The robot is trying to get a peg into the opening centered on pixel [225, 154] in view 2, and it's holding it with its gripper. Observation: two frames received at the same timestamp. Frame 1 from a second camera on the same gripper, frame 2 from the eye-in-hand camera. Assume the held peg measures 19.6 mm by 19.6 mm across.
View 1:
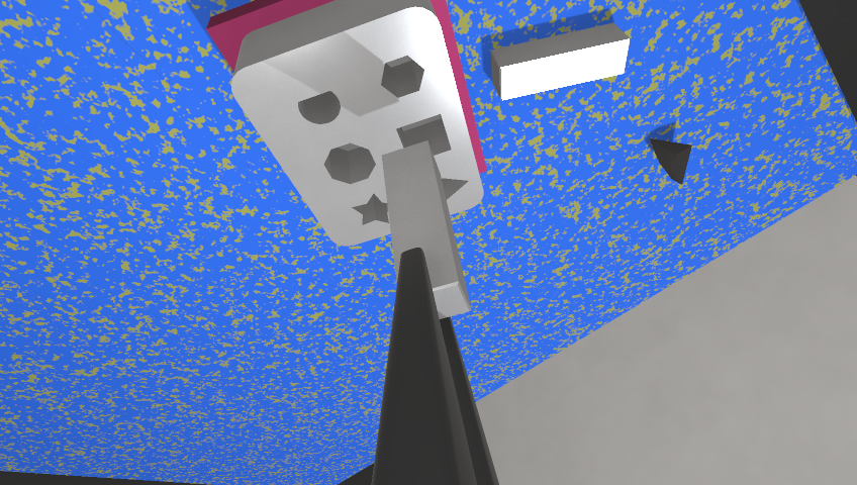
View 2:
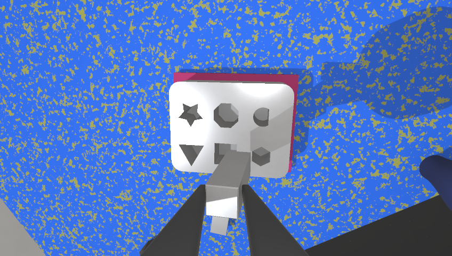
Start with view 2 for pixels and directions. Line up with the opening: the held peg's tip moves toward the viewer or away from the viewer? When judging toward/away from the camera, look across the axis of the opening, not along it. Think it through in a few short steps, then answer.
View 2: tip at (239, 162), opening at (225, 154)
View 1: tip at (411, 163), opening at (424, 139)
Let g be the gap along the axis, d the offset away from view 2's camera, and s the offset to the right in view 2
s ≈ 14.2 mm
In view 2 it looks 1.8 mm out along the axis: 0.36 g + 0.93 d - 0.07 s = 1.8
In view 1 it looks 8.1 mm out along the axis: 0.59 g + 0.16 d - 0.79 s = 8.1
Solving: g = 35.7 mm, d = -10.8 mm
Final answer: Away

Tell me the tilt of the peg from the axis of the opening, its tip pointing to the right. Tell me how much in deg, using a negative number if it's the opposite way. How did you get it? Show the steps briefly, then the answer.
Tip at (239, 162)
50 mm back along its center line: (227, 188)
If it were straight, that would be at (232, 191)
The difference has a component of 5.3 px to the left
At about 1.55 px/mm, that's 5.3 / 1.55 = 3.4 mm
Its rear end leans asin(3.4 / 50) = 4° that way, so its tip points to the right
Final answer: 4

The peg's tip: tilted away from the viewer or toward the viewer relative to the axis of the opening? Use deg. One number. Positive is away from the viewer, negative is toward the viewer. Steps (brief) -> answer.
If it were straight, the peg would be seen about 22° from end-on
It's seen about 21° from end-on
Its rear end leans 22 - 21 = 1° toward the viewer, so its tip points away from the viewer
Final answer: 1
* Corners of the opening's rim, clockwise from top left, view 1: (396, 128), (440, 113), (451, 149), (409, 163)
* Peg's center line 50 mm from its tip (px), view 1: (428, 259)
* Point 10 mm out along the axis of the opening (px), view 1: (427, 151)
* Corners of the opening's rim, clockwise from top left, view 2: (214, 143), (236, 144), (236, 165), (214, 164)
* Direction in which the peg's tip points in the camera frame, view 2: [0.20, -0.19, 0.96]
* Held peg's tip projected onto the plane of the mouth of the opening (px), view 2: (242, 149)
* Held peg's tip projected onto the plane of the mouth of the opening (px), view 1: (401, 116)

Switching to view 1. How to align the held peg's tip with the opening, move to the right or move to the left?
Right

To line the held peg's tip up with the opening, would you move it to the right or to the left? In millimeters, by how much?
Right, 8.2 mm
